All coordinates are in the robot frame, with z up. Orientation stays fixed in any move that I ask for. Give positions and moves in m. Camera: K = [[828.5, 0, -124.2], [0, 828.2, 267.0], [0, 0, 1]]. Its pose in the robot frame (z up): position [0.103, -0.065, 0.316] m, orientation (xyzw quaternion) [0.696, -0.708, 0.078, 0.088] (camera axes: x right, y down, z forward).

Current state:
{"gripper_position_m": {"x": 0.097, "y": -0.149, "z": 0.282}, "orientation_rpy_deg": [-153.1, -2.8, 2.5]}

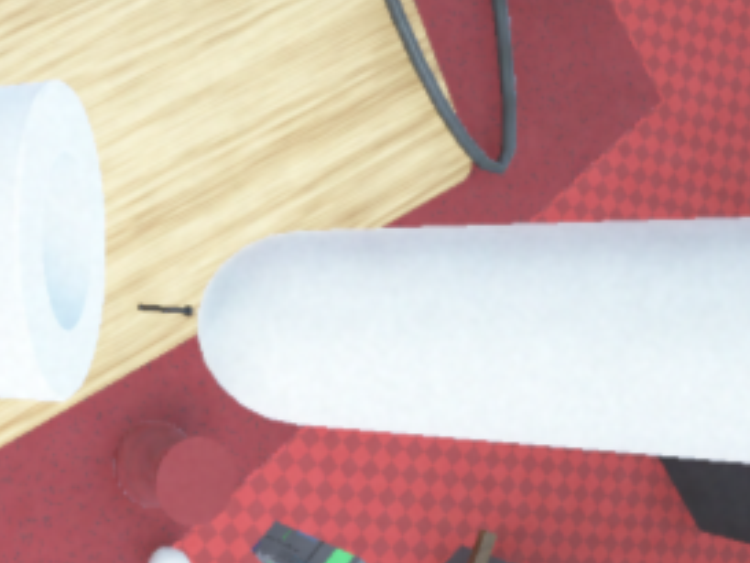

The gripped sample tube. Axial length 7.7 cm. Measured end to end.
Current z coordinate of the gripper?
0.282 m
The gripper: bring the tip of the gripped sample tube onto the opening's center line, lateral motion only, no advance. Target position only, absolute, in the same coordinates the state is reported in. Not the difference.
{"x": 0.105, "y": -0.147, "z": 0.284}
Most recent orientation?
[-153.1, -2.8, 2.5]
